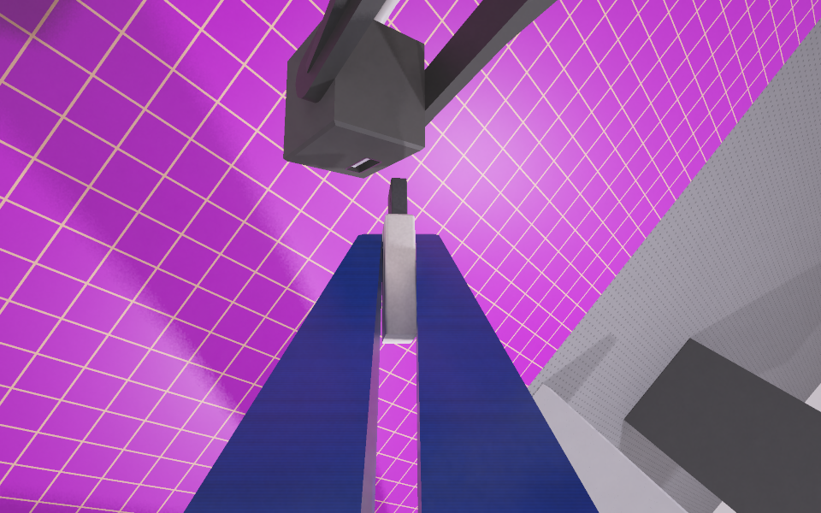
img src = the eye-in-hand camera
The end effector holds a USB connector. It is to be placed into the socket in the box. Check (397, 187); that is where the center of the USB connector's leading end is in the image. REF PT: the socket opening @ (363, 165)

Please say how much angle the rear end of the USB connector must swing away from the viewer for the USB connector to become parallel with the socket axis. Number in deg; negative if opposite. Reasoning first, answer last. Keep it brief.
If it were straight, the USB connector would be seen about 73° from end-on
It's seen about 61° from end-on
Its rear end leans 73 - 61 = 12° toward the viewer, so its tip points away from the viewer
Final answer: 12
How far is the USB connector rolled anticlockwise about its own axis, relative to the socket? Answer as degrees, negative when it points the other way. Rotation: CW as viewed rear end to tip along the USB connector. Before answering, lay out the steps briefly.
Across its tip, its midline runs from (389, 187) to (404, 188)
Matched to the socket, that would run from (390, 185) to (403, 189)
So it's rolled about 30° anticlockwise
Final answer: 30
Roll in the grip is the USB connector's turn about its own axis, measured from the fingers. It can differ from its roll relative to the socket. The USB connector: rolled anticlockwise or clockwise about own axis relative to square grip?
clockwise
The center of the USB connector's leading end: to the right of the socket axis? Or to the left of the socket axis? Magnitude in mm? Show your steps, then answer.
Tip at (397, 187), socket at (363, 165)
Gap along the axis ≈ 10.1 mm
Pushed straight in, it lands at (397, 155)
Its miss has a component of 34.0 px to the right
Scale that way ≈ 3.21 px/mm
Offset = 34.0 / 3.21 = 10.6 mm
Final answer: 10.6 mm right
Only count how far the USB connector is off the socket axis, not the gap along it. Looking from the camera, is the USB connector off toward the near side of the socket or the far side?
Near side
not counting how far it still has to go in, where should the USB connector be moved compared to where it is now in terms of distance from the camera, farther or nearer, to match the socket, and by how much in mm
farther, 9.5 mm
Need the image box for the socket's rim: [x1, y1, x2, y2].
[346, 158, 380, 172]
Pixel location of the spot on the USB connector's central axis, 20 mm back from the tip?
(397, 250)
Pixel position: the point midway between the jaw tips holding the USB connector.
(398, 241)
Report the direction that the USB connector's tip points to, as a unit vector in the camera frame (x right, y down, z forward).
[-0.02, -0.93, 0.36]
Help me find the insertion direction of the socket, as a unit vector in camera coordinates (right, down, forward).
[0.00, -0.99, 0.16]
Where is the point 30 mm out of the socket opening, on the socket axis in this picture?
(361, 257)
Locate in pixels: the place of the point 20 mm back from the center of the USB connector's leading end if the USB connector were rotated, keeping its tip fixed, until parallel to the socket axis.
(396, 253)
